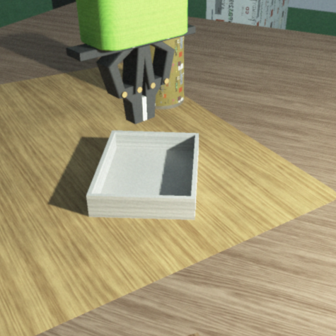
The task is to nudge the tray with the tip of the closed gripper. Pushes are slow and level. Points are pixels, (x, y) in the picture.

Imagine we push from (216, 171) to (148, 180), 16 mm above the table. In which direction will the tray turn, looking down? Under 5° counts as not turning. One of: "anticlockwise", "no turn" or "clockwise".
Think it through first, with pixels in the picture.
In the picture, it goes mostly left.
The center of mass is at (149, 174). Projected to the push's height, it's at (149, 167).
The push's line passes below the center of mass.
Pushing left, below the center of mass, turns it clockwise.
Answer: clockwise
